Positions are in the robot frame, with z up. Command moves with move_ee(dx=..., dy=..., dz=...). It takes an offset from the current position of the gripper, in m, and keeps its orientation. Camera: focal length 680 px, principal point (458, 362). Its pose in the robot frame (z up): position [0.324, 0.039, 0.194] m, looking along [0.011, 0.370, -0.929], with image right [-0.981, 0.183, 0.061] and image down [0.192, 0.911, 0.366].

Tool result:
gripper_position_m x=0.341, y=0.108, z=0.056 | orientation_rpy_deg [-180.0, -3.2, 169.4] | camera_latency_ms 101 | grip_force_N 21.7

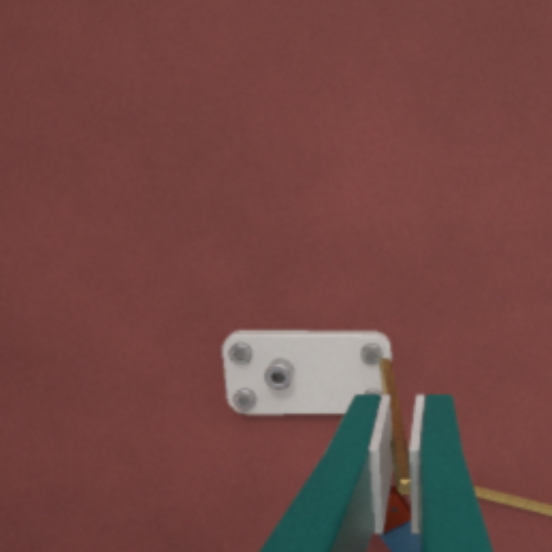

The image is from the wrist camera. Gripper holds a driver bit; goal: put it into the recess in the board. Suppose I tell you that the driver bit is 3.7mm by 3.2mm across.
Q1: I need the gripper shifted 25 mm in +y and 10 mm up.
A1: move_ee(dx=0.000, dy=0.025, dz=0.010)
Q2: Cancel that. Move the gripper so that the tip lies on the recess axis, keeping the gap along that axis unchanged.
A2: move_ee(dx=0.031, dy=-0.002, dz=0.000)
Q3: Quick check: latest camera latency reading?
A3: 101 ms
